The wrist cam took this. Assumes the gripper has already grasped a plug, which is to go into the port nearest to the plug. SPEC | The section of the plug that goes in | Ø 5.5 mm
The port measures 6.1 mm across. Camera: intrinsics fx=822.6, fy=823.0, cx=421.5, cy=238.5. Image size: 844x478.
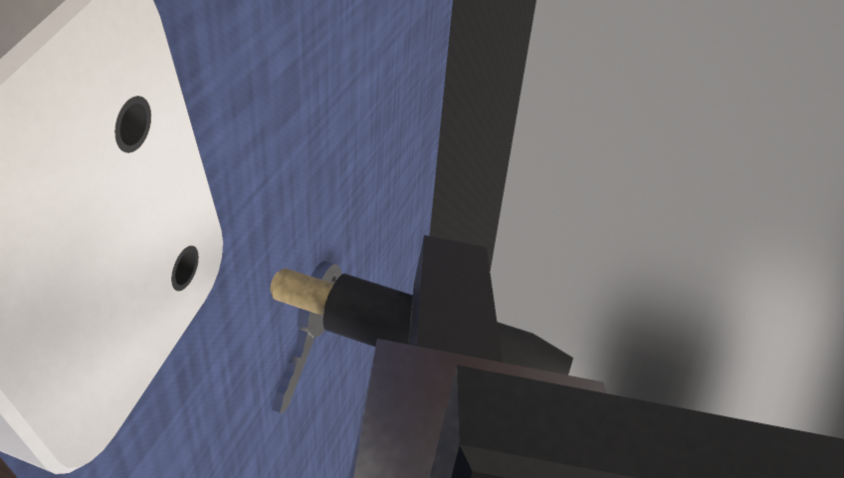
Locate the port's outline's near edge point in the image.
(177, 265)
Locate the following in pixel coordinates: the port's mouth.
(185, 268)
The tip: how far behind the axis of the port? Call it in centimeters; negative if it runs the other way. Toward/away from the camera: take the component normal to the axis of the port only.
-0.13
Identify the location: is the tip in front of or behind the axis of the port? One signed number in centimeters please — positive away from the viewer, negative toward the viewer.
-0.13
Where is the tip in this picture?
(275, 282)
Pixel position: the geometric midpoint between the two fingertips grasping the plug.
(438, 317)
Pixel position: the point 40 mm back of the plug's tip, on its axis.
(505, 357)
